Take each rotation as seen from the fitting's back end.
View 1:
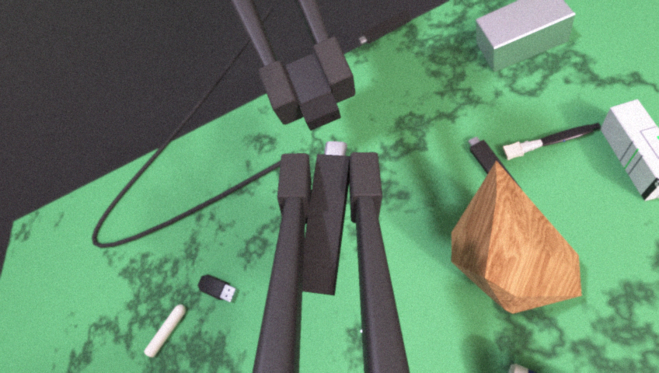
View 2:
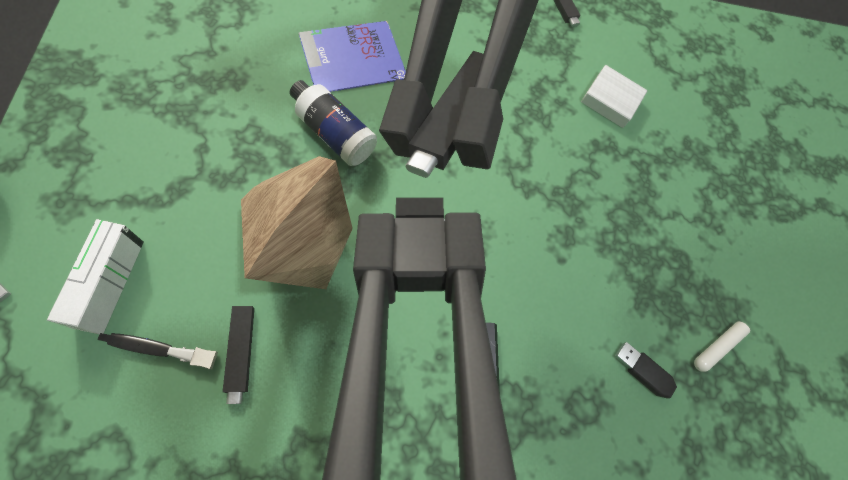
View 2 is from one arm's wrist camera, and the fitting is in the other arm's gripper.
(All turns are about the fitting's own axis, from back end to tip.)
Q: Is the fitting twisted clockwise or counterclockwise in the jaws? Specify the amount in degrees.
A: counterclockwise, 7°
